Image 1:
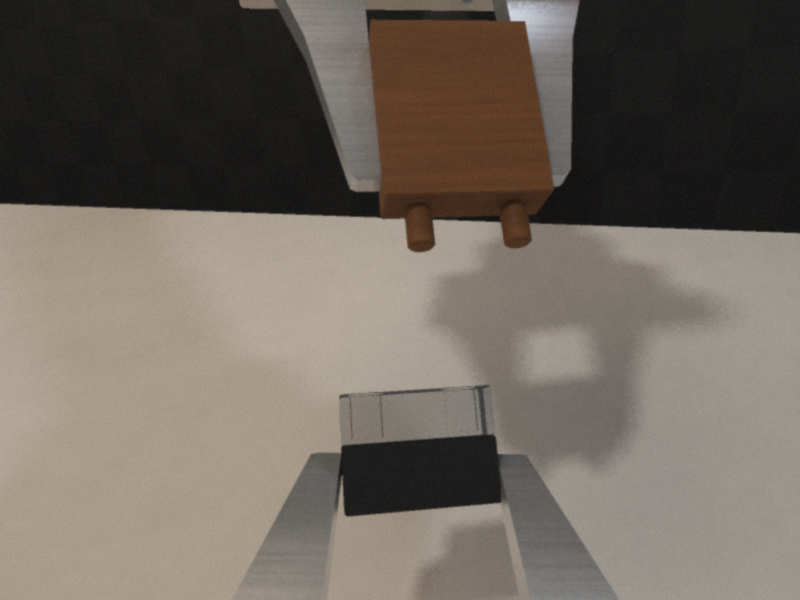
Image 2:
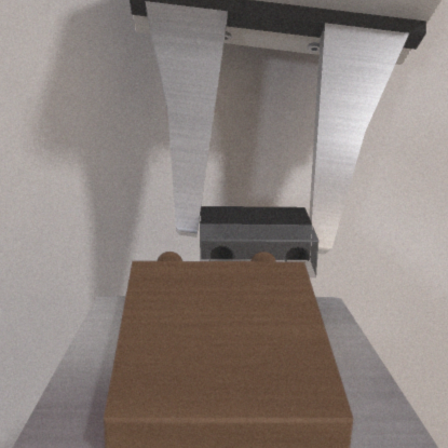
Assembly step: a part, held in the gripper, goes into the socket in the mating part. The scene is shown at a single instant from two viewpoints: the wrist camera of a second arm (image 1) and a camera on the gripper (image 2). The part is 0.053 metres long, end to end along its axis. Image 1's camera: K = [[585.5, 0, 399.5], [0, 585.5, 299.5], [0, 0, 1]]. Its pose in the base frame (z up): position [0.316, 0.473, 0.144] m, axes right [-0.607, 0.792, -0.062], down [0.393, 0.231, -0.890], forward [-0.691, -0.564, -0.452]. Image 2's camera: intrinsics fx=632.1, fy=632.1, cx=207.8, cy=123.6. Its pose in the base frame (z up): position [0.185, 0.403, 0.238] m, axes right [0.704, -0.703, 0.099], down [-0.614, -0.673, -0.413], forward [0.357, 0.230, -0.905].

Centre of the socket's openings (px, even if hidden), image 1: [412, 391]
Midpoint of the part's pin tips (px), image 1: [470, 246]
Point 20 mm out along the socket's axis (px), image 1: [405, 302]
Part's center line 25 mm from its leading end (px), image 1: [457, 141]
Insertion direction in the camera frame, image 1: [0.07, 0.97, -0.22]
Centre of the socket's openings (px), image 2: [259, 259]
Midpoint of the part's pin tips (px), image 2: [216, 261]
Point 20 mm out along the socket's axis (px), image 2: [266, 297]
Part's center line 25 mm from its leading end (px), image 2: [220, 332]
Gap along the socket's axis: 28.3 mm
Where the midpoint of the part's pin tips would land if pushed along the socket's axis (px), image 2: [213, 211]
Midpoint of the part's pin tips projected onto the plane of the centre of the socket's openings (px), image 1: [484, 382]
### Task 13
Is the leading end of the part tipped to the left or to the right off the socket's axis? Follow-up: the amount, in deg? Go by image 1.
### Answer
1° right
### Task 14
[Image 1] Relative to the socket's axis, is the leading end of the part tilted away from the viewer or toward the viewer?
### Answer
Toward
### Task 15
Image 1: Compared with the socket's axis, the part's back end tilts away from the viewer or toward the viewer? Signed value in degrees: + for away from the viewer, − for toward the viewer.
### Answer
3
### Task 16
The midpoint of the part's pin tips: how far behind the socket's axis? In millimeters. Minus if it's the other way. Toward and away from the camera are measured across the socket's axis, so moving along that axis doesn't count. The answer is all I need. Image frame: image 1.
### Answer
-11.1
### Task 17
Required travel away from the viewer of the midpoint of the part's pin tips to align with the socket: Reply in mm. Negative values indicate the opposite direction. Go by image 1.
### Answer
11.1
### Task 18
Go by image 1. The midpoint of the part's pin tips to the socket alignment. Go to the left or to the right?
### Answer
Left
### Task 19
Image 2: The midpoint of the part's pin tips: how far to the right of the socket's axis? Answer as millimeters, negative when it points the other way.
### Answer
-10.4
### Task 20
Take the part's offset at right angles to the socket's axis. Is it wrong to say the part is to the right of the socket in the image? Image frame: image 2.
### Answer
Yes
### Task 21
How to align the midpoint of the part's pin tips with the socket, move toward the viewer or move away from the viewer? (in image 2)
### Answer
Away
